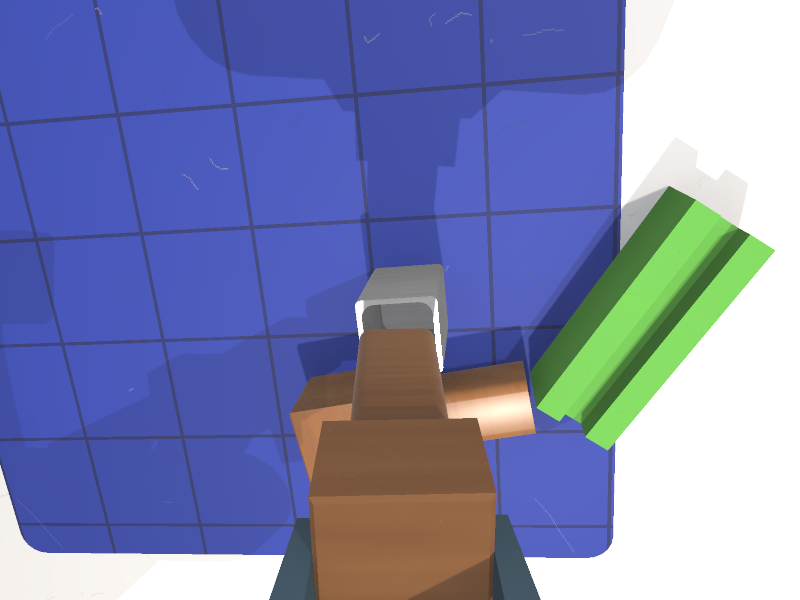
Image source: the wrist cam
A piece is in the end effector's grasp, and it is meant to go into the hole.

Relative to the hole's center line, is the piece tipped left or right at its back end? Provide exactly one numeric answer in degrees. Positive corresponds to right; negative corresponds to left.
7
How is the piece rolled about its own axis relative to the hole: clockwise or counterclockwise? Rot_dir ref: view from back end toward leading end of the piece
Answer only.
Clockwise
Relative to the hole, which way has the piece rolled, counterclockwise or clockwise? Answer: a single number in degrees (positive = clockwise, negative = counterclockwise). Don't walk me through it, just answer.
5
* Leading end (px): [397, 363]
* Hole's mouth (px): [399, 337]
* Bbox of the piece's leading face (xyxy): [358, 328, 434, 397]
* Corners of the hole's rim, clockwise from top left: [360, 305], [431, 301], [438, 368], [368, 371]
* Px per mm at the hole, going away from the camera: 2.5
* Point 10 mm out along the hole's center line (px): [396, 347]
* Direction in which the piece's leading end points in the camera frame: [-0.02, -0.32, 0.95]
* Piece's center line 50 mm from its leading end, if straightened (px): [375, 438]
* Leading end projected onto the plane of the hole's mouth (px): [405, 336]
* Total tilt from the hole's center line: 7°
